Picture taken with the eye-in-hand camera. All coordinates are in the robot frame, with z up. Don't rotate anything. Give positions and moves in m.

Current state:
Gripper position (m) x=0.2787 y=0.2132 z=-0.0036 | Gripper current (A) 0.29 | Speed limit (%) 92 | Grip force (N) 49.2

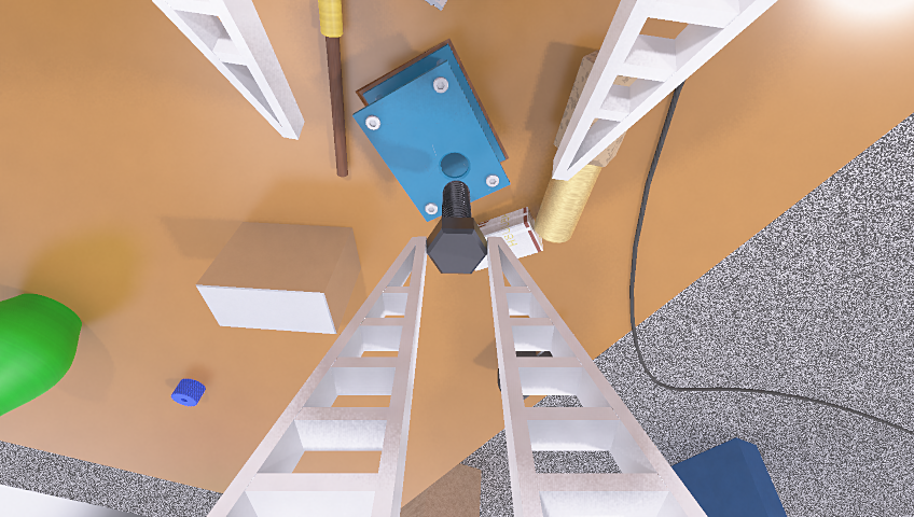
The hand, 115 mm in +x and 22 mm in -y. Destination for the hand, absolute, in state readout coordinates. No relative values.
x=0.3937 y=0.1912 z=-0.0036
